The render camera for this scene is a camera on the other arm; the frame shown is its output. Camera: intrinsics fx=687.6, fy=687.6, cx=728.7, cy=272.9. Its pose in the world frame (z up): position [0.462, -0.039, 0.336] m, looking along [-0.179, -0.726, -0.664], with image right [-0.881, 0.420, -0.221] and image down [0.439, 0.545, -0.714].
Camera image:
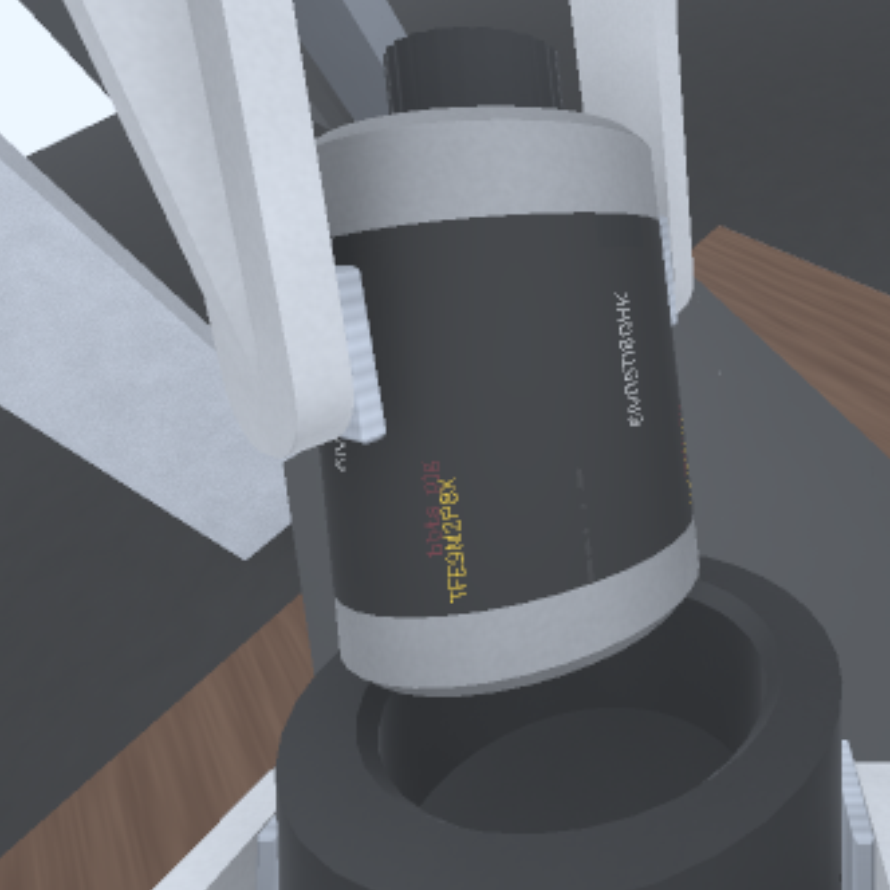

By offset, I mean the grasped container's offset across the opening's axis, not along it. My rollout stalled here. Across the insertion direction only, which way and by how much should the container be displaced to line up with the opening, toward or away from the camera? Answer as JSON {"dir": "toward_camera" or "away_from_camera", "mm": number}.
{"dir": "toward_camera", "mm": 6.2}

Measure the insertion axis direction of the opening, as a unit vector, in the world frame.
[0.43, 0.51, -0.75]

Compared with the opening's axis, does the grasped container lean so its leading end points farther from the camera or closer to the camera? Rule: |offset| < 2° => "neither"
Closer

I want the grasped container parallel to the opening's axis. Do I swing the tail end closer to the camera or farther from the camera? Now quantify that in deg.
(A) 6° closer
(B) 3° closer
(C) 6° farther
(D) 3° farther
A

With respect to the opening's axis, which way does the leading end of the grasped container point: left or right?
Right

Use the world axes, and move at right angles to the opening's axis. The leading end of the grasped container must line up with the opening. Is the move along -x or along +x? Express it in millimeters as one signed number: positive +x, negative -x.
-5.3

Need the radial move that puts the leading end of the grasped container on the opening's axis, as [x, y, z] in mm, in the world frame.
[-5.3, 6.4, 1.3]

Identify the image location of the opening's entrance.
(582, 662)

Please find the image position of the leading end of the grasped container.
(534, 606)

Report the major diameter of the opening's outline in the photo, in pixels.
392

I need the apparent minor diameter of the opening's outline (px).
231

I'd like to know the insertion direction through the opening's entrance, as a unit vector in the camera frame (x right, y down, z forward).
[0.00, 1.00, 0.05]

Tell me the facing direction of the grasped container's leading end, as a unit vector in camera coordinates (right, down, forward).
[0.12, 0.99, -0.03]

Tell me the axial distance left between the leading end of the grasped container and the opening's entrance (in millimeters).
4.4

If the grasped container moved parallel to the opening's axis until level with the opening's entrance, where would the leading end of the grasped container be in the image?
(534, 640)
